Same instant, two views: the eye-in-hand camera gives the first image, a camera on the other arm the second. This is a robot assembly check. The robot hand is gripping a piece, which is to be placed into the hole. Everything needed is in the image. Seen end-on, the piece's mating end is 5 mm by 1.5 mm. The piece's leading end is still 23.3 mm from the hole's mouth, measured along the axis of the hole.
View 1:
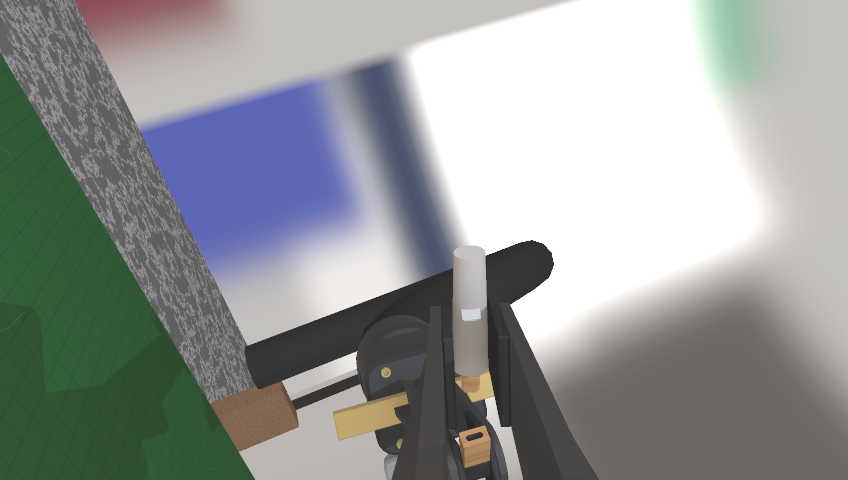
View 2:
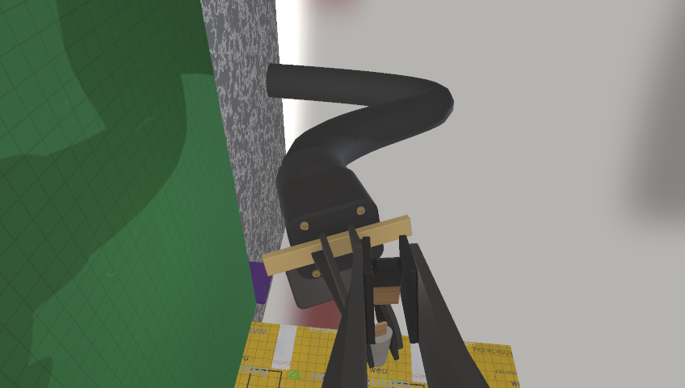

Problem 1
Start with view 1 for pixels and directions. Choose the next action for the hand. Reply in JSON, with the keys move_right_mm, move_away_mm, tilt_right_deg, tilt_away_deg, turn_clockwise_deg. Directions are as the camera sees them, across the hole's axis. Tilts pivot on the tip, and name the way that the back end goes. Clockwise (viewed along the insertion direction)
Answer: {"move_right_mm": 1.1, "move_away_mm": -0.3, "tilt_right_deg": 0, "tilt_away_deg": 0, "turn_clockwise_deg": -15}
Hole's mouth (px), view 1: (474, 436)
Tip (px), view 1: (470, 390)
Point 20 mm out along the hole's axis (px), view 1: (474, 398)
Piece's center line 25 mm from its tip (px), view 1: (470, 331)
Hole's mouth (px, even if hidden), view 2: (385, 297)
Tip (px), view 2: (381, 323)
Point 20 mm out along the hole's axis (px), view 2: (383, 318)
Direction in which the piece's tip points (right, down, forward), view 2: [-0.05, -0.60, -0.80]
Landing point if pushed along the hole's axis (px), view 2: (382, 298)
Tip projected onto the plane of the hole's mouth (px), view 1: (471, 435)
